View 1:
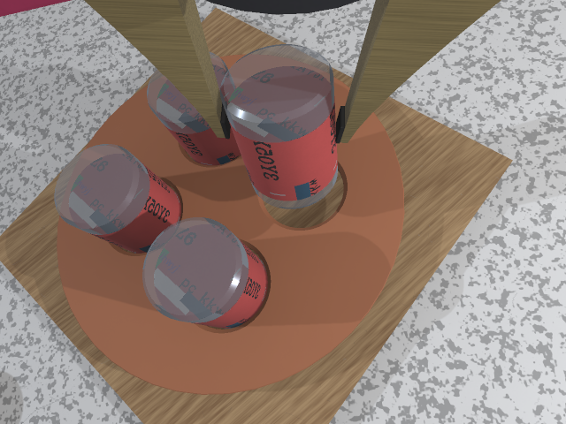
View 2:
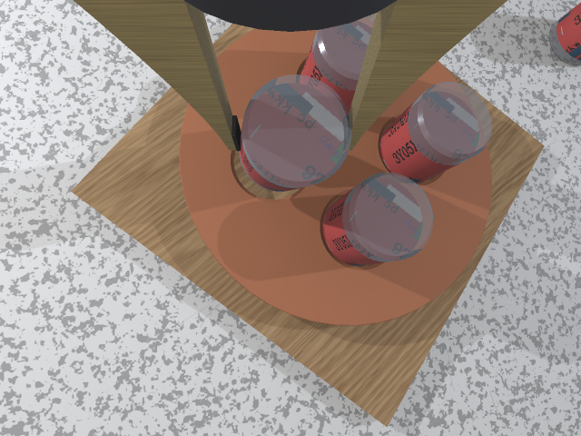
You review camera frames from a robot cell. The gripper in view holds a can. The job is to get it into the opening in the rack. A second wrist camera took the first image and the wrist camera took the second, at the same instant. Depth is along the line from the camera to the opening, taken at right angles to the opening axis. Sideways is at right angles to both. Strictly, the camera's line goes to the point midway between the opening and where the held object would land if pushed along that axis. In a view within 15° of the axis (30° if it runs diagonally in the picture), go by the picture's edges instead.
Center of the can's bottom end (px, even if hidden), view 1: (294, 174)
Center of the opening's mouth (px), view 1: (301, 187)
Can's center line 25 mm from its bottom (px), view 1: (287, 140)
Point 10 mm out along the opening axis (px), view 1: (298, 179)
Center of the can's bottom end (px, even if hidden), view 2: (279, 152)
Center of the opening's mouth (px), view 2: (272, 161)
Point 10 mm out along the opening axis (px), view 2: (274, 155)
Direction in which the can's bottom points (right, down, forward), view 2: [-0.16, -0.04, 0.99]
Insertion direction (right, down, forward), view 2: [-0.18, 0.18, 0.97]
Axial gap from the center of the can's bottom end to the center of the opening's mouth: 16 mm
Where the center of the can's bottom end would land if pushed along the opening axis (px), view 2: (275, 161)
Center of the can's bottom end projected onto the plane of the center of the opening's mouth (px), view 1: (298, 187)
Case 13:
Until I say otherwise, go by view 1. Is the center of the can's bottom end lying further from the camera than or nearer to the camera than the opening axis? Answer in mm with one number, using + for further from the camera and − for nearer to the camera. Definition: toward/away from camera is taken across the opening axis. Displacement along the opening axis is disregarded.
1
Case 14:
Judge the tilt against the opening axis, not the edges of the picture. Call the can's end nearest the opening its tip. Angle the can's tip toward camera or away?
away
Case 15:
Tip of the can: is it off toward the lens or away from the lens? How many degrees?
Toward the lens, 11.4°
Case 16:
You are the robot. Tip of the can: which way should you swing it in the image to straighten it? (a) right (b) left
a
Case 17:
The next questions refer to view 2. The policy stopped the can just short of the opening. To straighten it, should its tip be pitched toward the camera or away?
Its tip should be pitched toward the camera.
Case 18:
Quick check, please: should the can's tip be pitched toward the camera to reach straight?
Yes
